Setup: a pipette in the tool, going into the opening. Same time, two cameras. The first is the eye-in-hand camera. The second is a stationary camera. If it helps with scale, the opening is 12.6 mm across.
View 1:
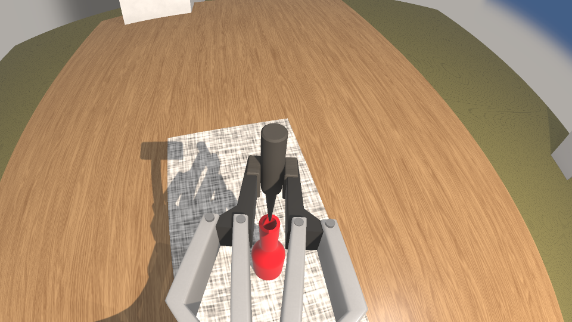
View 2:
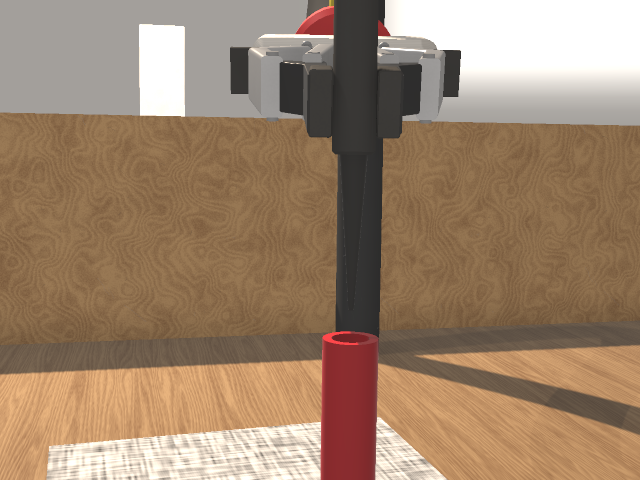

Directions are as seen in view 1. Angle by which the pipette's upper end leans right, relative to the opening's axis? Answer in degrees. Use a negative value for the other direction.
0
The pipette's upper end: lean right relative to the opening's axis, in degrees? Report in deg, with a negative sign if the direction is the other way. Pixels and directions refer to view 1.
0
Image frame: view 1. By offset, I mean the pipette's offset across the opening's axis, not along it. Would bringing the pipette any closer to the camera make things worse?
Yes
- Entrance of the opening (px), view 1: (269, 223)
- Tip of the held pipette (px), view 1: (269, 220)
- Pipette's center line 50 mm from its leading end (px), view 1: (271, 188)
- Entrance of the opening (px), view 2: (350, 338)
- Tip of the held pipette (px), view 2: (350, 309)
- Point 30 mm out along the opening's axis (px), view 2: (352, 246)
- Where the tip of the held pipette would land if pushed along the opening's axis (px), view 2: (350, 336)
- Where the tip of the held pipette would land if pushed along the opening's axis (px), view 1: (269, 225)
